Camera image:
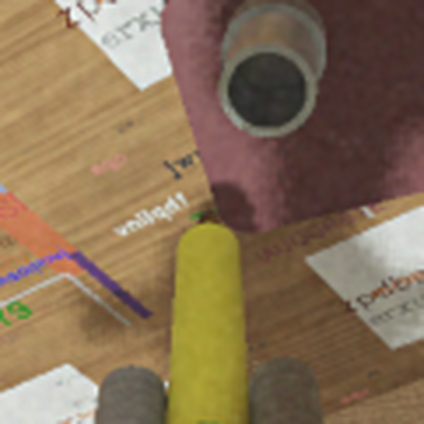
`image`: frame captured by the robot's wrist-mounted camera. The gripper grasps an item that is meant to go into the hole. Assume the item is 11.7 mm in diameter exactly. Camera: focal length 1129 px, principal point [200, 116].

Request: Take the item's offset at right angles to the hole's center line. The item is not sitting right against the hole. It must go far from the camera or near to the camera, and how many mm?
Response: Near to the camera, by 26.1 mm.
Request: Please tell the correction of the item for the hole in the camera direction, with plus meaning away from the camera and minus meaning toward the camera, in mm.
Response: -26.1 mm
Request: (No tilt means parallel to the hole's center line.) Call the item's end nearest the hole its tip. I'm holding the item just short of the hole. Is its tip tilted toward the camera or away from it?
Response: Away from the camera.
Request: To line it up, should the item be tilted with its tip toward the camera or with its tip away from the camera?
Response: Tilt it 2° with its tip toward the camera.
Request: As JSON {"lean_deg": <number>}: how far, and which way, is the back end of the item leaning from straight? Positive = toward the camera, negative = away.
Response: {"lean_deg": 2}
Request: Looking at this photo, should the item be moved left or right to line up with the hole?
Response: It should be moved right.
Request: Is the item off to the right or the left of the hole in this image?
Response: The left
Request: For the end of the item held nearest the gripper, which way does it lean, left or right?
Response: right
